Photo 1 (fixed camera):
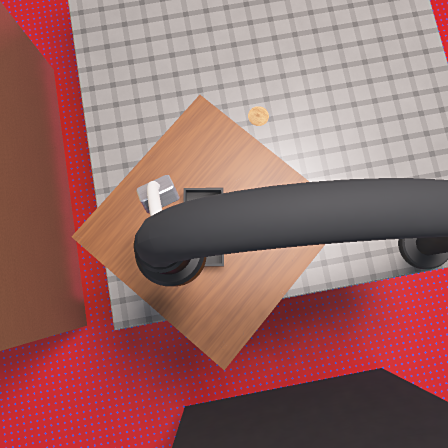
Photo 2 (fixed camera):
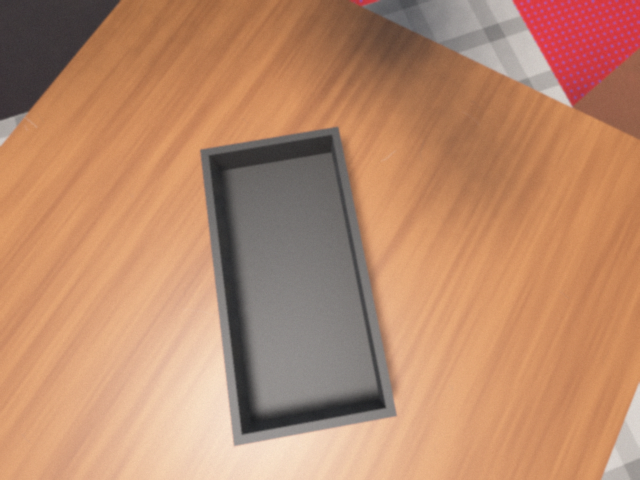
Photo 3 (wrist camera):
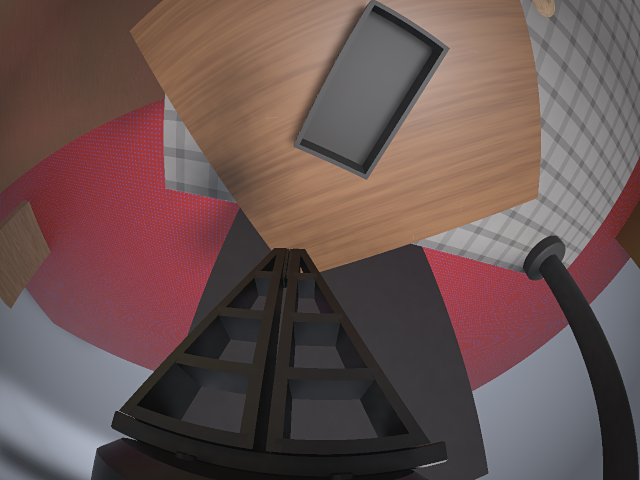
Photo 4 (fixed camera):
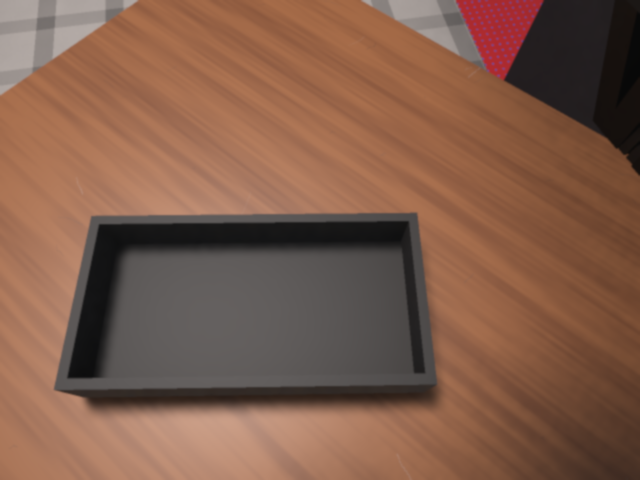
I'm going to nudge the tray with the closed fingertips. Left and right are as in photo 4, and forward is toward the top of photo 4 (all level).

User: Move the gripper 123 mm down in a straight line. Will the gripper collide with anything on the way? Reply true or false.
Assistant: false
